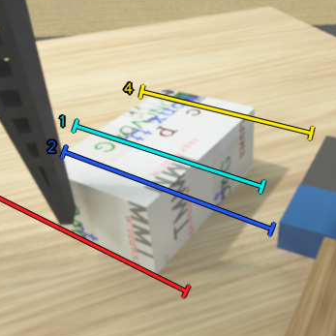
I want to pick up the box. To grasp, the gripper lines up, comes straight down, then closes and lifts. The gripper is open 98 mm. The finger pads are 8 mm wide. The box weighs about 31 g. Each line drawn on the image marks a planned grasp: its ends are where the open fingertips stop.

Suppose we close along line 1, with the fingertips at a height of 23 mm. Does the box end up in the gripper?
Yes
